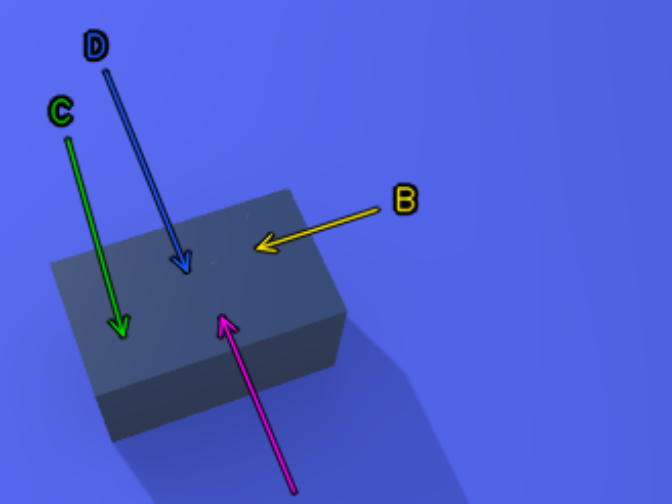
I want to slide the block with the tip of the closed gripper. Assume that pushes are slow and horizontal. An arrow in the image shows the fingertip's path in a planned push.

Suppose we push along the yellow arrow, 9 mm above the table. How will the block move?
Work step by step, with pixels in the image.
The push goes from [377, 209] to [258, 248].
In the image, it goes mostly left.
The center of mass is at [199, 317]. Projected to the push's height, it's at [199, 324].
The push's line passes above the center of mass.
Pushing left, above the center of mass, turns it counterclockwise.
Answer: It slides, and turns counterclockwise by about 15° (seen from above).
